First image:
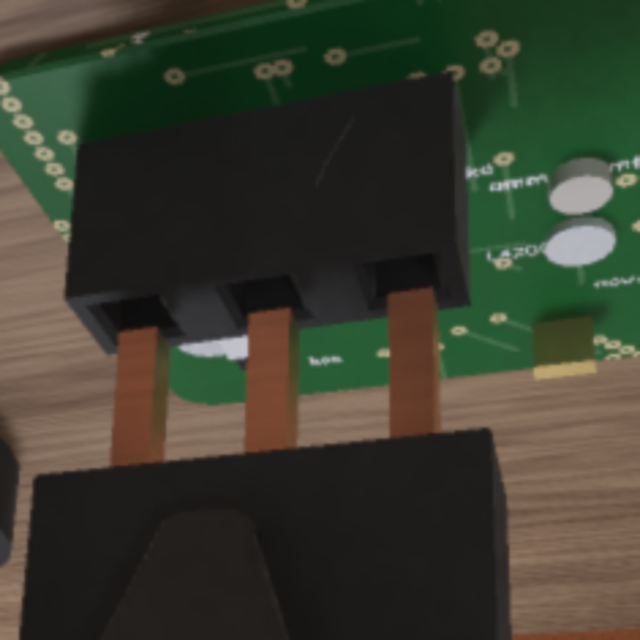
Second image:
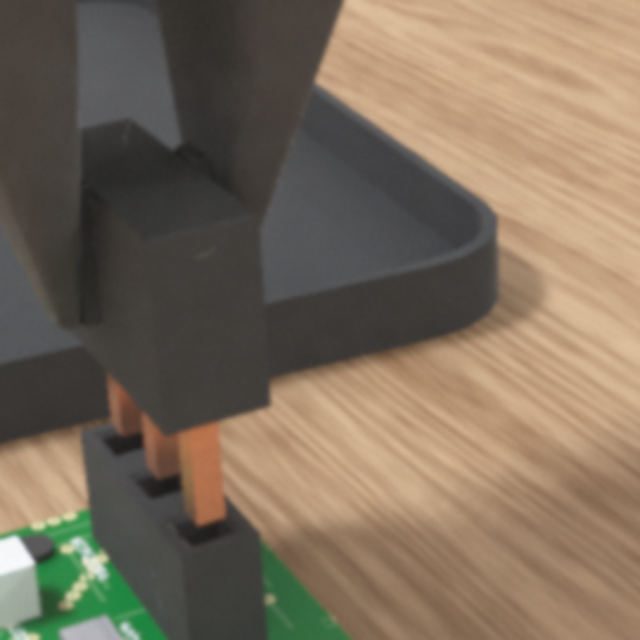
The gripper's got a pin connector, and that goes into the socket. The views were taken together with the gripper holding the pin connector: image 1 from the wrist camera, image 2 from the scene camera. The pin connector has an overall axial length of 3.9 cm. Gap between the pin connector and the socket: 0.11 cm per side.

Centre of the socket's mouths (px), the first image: (265, 302)
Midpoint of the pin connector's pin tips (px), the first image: (274, 321)
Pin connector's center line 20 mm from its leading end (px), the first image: (268, 536)
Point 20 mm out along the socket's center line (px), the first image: (258, 514)
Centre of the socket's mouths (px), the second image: (165, 479)
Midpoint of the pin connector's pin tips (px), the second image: (166, 468)
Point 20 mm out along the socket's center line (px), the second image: (151, 334)
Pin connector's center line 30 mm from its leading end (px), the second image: (145, 245)
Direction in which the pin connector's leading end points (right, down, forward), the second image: [0.05, 0.91, 0.41]
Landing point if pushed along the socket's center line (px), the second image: (167, 482)
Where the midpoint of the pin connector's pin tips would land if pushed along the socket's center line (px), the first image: (275, 301)
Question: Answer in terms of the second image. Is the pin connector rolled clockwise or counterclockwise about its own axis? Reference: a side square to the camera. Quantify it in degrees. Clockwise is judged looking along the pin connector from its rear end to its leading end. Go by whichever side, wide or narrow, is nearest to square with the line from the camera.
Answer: Counterclockwise, 20 degrees
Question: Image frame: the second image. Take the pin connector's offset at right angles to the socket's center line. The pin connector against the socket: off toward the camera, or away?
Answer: toward the camera
